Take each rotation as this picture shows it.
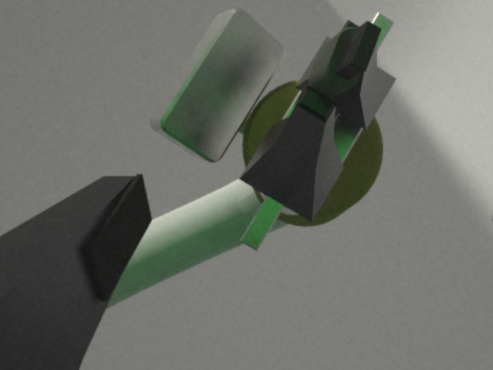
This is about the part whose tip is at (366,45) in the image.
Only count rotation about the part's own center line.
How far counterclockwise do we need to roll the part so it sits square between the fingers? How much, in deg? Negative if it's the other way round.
-11
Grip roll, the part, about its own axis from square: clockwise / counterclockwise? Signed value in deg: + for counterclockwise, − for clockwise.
11
